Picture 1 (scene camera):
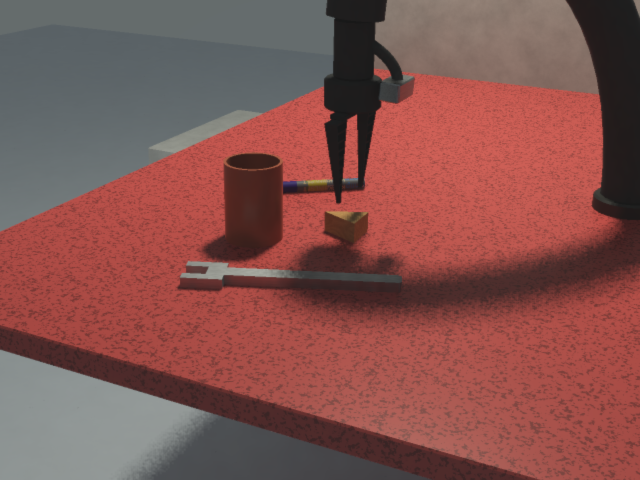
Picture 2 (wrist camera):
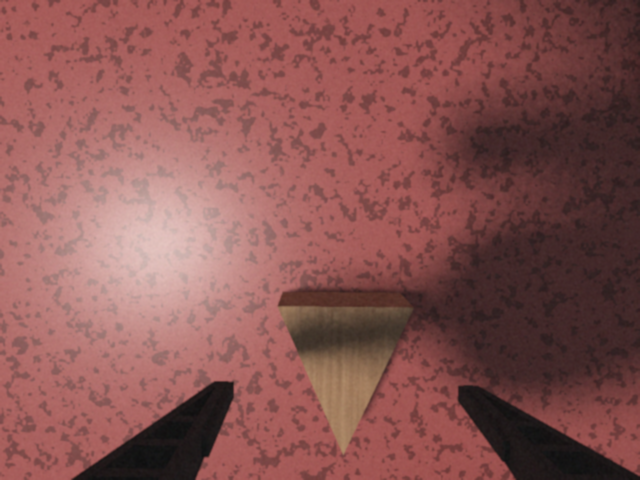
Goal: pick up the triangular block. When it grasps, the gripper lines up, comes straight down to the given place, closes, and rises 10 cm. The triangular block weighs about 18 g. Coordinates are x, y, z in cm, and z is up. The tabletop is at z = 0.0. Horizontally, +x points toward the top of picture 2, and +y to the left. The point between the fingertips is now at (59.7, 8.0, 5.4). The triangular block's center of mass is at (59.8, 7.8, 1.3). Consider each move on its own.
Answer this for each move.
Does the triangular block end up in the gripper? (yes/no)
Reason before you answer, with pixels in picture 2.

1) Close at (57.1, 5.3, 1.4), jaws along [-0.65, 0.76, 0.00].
Open fingertips: (346, 471) and (476, 364)
Their height above the table: 1.4 cm
Way in: clear.
Between the pads: nothing. They close 0.9 cm to the side of it.
Answer: no

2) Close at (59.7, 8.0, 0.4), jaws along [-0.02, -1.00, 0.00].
Open fingertips: (256, 337) and (417, 340)
Their height above the table: 0.4 cm
Way in: clear.
The fingers overlap it by 2.2 cm from their tips.
Width at the pads: 3.1 cm
Once gripped, the pads press on it about 25° from head-on.
Weight: about 18 g
Center of mass: (342, 345), 0.1 cm horizontally from the middle of where it's gripped
The pads can hold that.
Answer: yes

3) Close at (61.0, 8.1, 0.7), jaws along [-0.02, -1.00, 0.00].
Open fingertips: (250, 305) and (415, 308)
Their height above the table: 0.7 cm
Way in: clear.
The fingers overlap it by 1.9 cm from their tips.
Width at the pads: 4.3 cm
Once gripped, the pads press on it about 25° from head-on.
Weight: about 18 g
Center of mass: (342, 345), 1.3 cm horizontally from the middle of where it's gripped
The pads can hold that.
Answer: yes
